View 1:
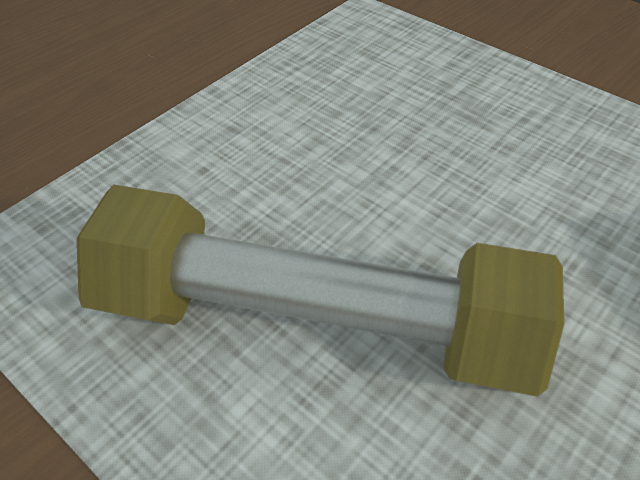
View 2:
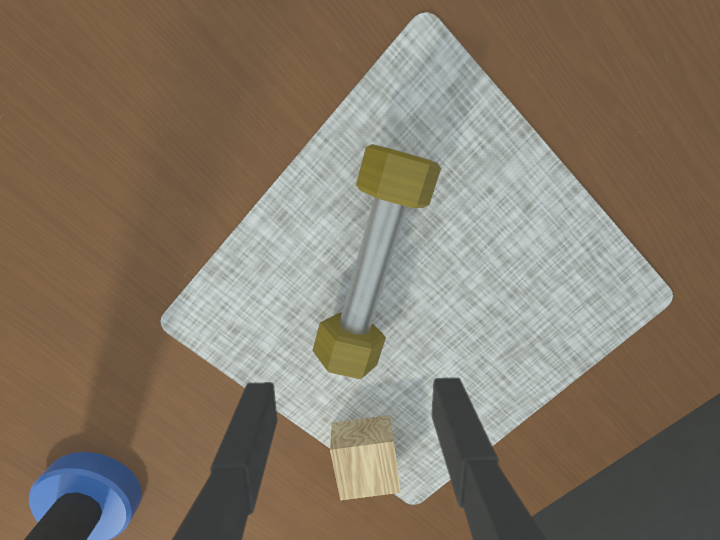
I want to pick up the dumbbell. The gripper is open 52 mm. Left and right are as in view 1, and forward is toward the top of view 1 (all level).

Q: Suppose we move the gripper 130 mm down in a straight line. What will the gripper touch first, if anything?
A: Nothing
